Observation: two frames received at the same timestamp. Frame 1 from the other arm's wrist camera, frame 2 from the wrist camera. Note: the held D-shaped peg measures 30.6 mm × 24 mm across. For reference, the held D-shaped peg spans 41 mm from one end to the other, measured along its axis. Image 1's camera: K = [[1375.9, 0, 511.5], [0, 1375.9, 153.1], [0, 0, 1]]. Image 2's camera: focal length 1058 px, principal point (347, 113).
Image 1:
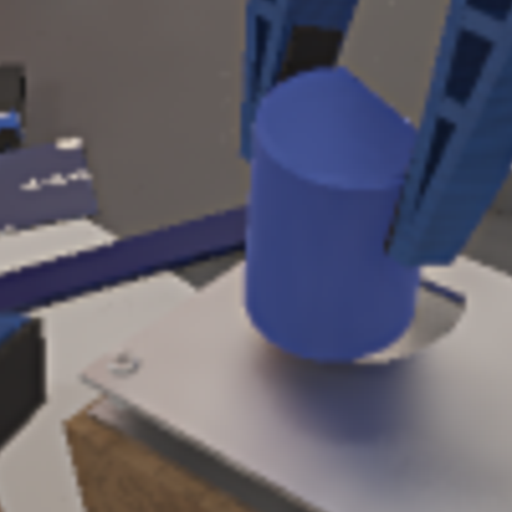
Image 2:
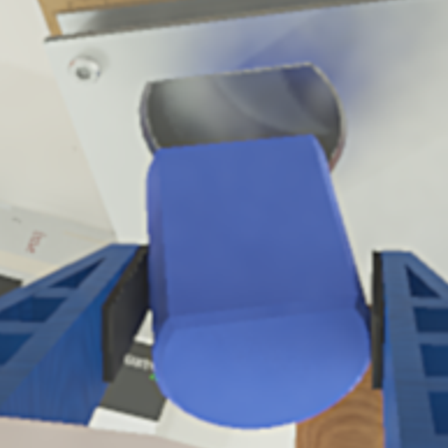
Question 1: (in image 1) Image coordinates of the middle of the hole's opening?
(371, 300)
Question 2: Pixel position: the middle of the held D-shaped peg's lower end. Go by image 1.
(329, 301)
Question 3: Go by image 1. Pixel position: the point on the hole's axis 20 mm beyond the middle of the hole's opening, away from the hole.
(363, 208)
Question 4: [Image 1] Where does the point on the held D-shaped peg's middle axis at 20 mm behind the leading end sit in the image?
(340, 217)
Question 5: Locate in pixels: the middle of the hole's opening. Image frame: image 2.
(242, 126)
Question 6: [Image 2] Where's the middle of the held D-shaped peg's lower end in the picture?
(237, 180)
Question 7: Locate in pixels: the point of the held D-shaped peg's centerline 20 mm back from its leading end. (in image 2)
(250, 258)
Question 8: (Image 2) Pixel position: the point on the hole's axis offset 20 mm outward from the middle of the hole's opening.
(226, 204)
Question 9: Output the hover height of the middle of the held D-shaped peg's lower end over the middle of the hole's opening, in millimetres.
4.0
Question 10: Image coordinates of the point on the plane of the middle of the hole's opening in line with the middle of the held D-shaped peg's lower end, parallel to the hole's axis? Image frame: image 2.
(240, 165)
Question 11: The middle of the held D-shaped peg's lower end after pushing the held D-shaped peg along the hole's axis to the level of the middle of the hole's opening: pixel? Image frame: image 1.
(331, 319)
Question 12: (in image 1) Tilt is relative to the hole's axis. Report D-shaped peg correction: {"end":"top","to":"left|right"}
{"end":"top","to":"left"}
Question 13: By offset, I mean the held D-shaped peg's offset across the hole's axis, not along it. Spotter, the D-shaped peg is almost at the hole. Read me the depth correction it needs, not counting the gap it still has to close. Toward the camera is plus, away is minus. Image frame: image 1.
-4.2 mm
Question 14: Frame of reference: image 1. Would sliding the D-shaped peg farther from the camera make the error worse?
No
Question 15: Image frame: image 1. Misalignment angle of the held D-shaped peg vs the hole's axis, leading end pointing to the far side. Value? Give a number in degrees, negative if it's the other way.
10
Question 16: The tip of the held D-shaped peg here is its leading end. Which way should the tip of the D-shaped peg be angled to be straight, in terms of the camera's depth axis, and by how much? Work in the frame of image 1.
Toward the camera, 10°
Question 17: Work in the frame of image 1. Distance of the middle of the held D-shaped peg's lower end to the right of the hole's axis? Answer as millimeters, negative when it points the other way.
-7.4
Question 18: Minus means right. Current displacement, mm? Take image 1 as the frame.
7.4 mm
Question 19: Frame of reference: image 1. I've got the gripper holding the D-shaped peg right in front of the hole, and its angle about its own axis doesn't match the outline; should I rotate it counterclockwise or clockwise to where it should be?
Rotate it 11° counterclockwise.
